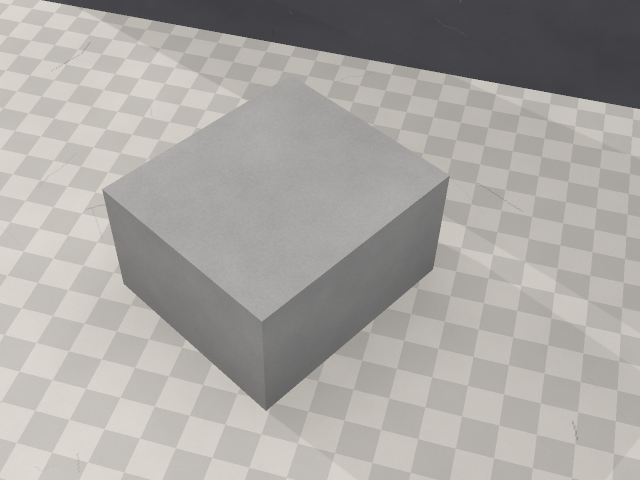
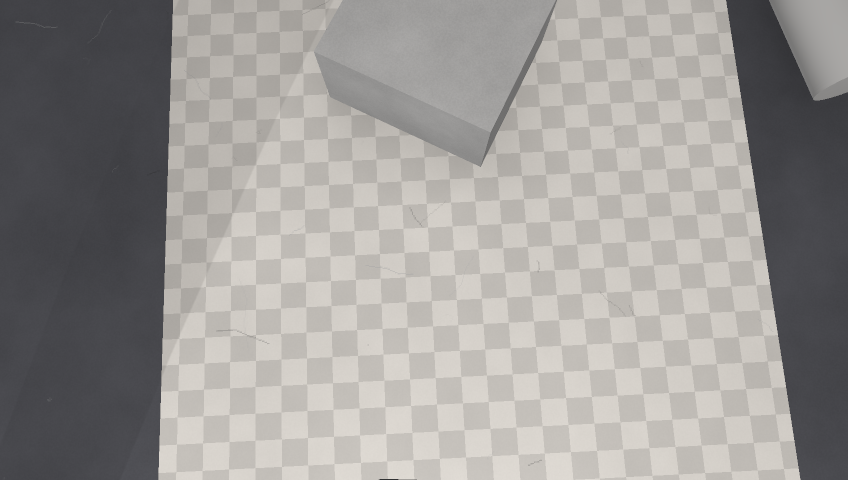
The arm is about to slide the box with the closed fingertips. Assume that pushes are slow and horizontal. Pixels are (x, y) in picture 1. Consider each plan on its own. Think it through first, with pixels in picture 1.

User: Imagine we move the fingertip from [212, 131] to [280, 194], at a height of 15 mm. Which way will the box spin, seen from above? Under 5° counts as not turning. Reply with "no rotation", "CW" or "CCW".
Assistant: Center of mass: [279, 232]
Looking along the push, its line passes 18 mm left of the center of mass.
Pushing on the left turns it clockwise.
Answer: CW

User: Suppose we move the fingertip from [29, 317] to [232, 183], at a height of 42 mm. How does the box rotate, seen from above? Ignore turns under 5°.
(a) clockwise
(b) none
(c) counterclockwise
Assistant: Center of mass: [279, 232]
Looking along the push, its line passes 17 mm left of the center of mass.
Pushing on the left turns it clockwise.
Answer: a
